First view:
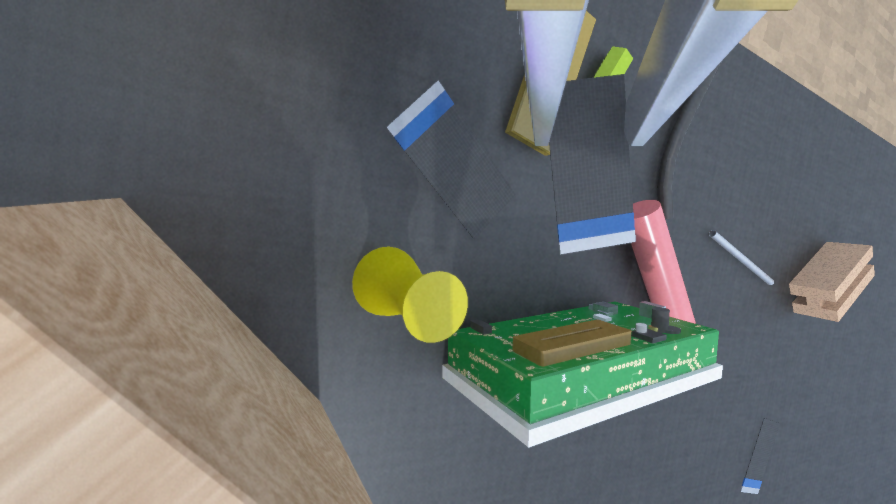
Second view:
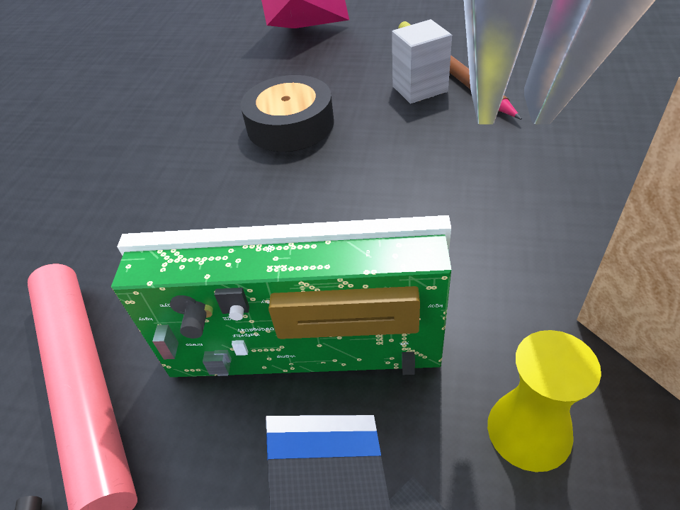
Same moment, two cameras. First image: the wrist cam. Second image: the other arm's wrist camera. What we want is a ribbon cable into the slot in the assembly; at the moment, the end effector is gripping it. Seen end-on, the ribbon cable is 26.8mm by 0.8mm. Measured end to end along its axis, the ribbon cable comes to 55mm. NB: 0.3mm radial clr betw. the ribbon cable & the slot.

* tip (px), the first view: [598, 247]
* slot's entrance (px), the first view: [573, 333]
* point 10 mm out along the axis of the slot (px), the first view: [574, 305]
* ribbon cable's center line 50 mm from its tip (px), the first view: [585, 93]
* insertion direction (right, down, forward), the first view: [0.00, 0.99, 0.14]
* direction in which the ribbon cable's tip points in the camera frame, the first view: [0.14, 0.98, 0.17]
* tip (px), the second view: [321, 416]
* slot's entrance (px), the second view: [345, 320]
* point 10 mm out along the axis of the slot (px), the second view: [345, 351]
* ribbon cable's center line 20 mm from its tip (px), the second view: [331, 504]
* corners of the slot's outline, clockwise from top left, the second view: [297, 321], [393, 317], [393, 320], [298, 324]
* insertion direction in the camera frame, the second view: [0.01, -0.74, 0.67]
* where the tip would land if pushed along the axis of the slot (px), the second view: [324, 313]
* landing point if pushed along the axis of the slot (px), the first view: [593, 334]

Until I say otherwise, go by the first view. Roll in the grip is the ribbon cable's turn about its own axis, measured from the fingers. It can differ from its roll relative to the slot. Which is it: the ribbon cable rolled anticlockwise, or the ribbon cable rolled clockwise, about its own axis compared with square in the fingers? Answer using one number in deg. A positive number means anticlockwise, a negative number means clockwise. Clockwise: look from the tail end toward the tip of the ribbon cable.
8

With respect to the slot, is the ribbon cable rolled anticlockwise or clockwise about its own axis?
clockwise

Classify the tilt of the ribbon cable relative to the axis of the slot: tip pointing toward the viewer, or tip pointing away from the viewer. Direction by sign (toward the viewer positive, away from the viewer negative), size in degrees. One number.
-4

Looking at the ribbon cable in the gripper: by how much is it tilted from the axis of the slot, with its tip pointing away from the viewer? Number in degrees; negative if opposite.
4

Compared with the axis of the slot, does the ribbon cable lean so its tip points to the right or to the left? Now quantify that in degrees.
right, 7 deg

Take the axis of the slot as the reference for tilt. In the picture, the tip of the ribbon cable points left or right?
right

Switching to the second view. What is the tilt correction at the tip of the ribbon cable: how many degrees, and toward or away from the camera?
2° away from the camera

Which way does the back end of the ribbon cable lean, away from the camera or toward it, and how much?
Away from the camera, 2 degrees.
